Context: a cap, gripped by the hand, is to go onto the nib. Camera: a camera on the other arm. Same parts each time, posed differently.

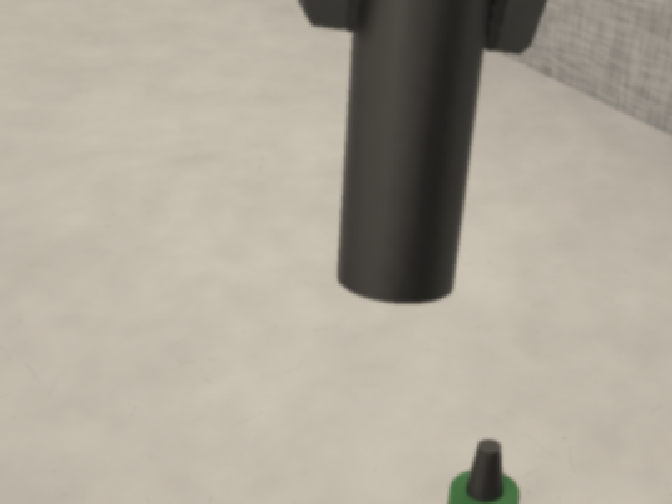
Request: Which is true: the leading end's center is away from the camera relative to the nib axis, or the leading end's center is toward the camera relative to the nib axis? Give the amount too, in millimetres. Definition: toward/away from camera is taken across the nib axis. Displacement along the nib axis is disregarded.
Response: Away, 3.8 mm

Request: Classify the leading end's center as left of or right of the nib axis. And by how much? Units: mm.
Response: Left, 13.8 mm

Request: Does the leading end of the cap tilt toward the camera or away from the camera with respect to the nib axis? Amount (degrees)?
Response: Toward, 3°
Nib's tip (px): (489, 446)

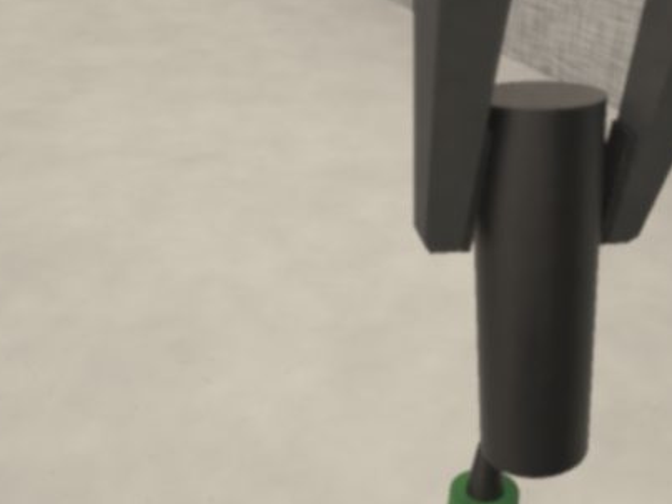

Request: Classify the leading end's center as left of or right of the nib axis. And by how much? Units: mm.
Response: Right, 6.0 mm

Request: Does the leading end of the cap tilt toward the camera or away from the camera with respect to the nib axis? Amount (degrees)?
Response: Away, 3°
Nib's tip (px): (489, 446)

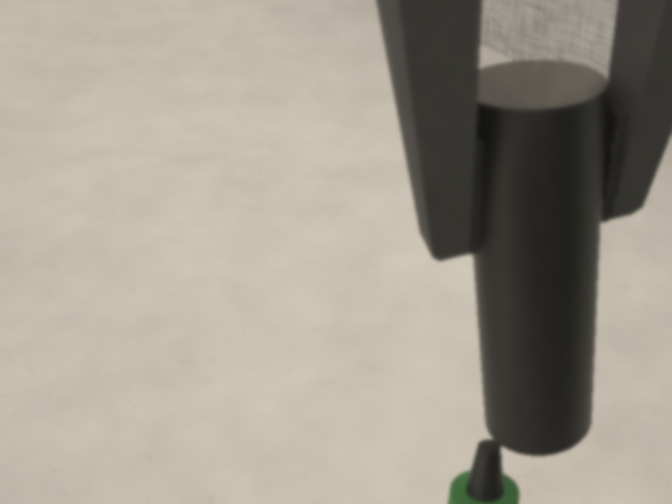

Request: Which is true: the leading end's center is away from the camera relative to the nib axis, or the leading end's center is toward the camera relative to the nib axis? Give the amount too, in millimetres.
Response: Away, 2.9 mm

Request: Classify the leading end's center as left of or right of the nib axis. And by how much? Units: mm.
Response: Right, 6.2 mm

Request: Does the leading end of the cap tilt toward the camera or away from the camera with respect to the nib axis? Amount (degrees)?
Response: Away, 12°
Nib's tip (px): (489, 446)

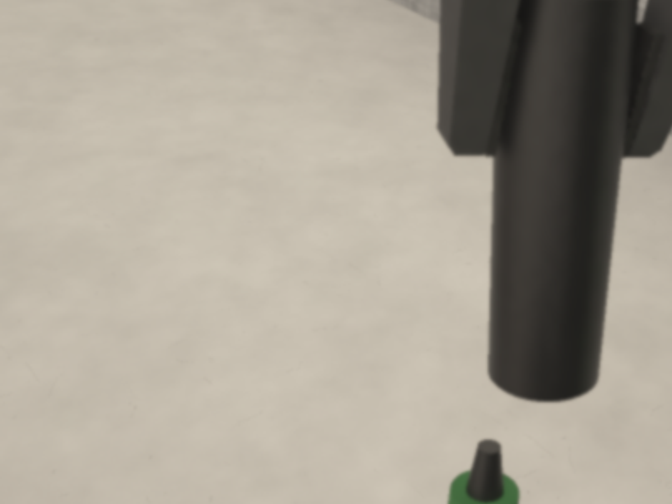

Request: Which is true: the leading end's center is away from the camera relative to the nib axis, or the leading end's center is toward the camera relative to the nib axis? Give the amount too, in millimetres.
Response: Away, 2.1 mm

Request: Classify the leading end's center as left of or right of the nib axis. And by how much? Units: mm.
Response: Right, 6.0 mm

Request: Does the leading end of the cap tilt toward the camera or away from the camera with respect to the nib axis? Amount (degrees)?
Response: Away, 2°
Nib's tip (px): (489, 446)

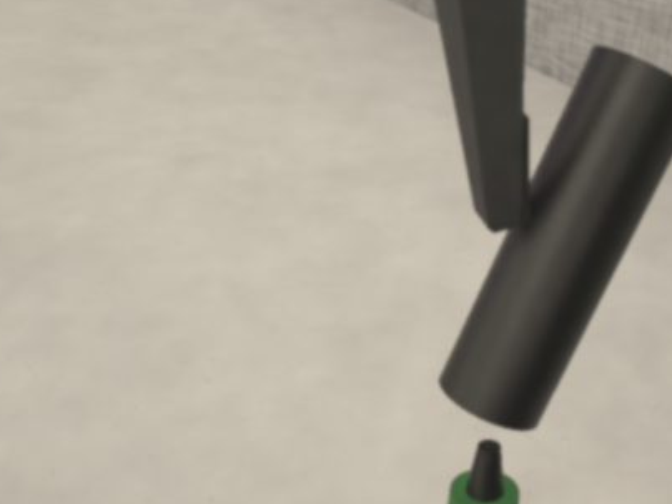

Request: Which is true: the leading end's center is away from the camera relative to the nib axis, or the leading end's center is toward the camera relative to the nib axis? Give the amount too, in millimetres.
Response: Away, 1.2 mm

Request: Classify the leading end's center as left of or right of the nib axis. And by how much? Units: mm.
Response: Left, 0.8 mm

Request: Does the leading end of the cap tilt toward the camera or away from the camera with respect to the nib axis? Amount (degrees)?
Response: Toward, 12°
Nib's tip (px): (489, 446)
